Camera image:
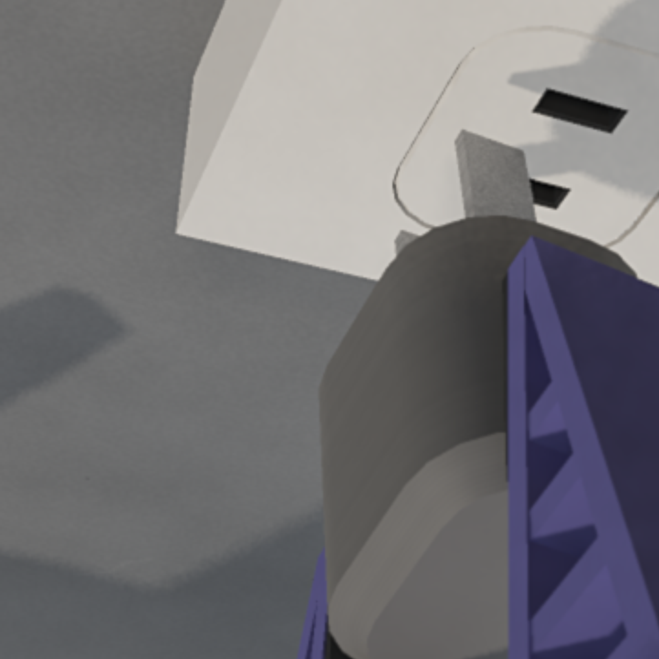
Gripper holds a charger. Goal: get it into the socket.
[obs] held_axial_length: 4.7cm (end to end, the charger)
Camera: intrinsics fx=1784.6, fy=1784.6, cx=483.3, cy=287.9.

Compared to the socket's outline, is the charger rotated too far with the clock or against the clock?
with

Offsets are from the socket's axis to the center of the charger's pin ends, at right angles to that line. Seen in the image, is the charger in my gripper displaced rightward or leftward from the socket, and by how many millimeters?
Leftward, 9.0 mm

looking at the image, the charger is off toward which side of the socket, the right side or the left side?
the left side

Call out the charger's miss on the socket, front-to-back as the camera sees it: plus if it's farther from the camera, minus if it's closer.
-4.1 mm

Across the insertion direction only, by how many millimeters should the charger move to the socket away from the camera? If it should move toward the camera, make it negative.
+4.1 mm

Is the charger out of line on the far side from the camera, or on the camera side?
On the camera side, 4.1 mm.

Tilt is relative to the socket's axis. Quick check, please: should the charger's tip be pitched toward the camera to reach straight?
Yes

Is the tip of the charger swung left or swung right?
It's swung left.
